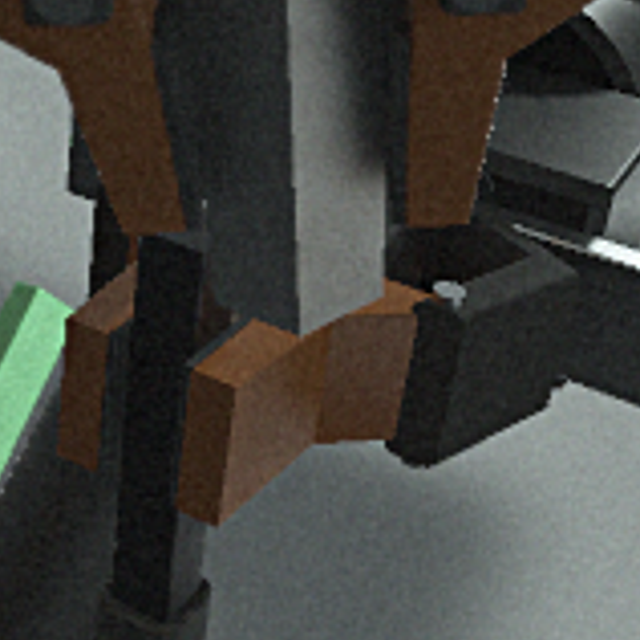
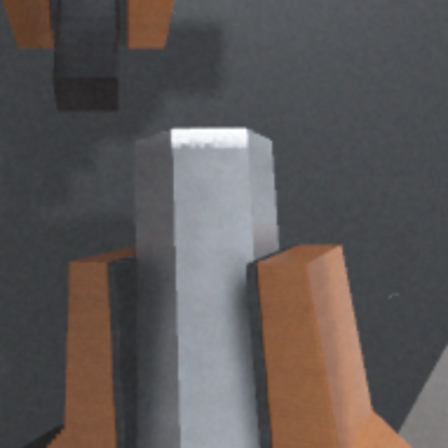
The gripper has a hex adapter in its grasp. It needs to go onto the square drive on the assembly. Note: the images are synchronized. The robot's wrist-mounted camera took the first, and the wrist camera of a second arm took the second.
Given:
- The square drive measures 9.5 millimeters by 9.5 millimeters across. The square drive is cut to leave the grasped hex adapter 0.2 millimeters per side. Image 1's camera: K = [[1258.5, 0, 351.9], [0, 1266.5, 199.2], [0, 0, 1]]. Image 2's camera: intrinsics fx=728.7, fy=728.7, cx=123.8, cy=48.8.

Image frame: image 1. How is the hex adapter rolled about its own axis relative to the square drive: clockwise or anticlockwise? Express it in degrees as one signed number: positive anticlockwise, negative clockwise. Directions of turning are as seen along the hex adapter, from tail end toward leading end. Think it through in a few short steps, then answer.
Across its leading end, its midline runs from (222, 238) to (376, 296)
Matched to the square drive, that would run from (222, 238) to (376, 296)
So it's rolled about 0°
=> 0
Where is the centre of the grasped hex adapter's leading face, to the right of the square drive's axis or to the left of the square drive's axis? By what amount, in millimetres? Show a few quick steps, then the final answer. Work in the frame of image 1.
Leading end at (297, 266), square drive at (192, 225)
Gap along the axis ≈ 3.8 mm
Pushed straight on, it lands at (293, 296)
Its miss has a component of 109.0 px to the right
Scale that way ≈ 8.54 px/mm
Offset = 109.0 / 8.54 = 12.8 mm
=> 12.8 mm right
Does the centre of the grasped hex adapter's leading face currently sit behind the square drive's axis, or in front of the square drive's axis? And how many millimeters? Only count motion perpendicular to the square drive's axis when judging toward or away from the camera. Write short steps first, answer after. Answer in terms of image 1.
Image 1: leading end at (297, 266), square drive at (192, 225)
Image 2: leading end at (203, 139), square drive at (86, 94)
Let g be the gap along the axis, d the offset away from image 1's camera, and s the offset to the right in image 1
s ≈ 12.8 mm
In image 1 it looks -3.4 mm out along the axis: 0.88 g + 0.47 d - 0.02 s = -3.4
In image 2 it looks 6.2 mm out along the axis: 0.84 g - 0.47 d - 0.27 s = 6.2
Solving: g = 3.8 mm, d = -13.8 mm
=> 13.8 mm in front
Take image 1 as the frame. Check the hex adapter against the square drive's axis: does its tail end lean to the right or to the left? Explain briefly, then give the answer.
Leading end at (297, 266)
30 mm back along its center line: (289, 47)
If it were straight, that would be at (334, 8)
The difference has a component of 42.8 px to the left
At about 10.18 px/mm, that's 42.8 / 10.18 = 4.2 mm
Its tail end leans asin(4.2 / 30) = 8° that way, so its leading end points to the right
=> Left
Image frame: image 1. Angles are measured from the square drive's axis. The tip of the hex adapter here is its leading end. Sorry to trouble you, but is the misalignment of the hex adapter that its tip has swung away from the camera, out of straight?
Yes
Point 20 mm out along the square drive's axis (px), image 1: (207, 71)
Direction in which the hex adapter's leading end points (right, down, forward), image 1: [0.00, 0.73, 0.68]
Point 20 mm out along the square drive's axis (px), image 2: (81, 221)
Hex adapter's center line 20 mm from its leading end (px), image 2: (208, 276)
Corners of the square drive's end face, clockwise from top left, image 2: (52, 76), (118, 76), (118, 111), (57, 111)
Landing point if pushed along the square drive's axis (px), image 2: (201, 117)
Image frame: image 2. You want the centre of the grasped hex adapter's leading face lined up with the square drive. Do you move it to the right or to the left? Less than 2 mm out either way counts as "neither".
Left
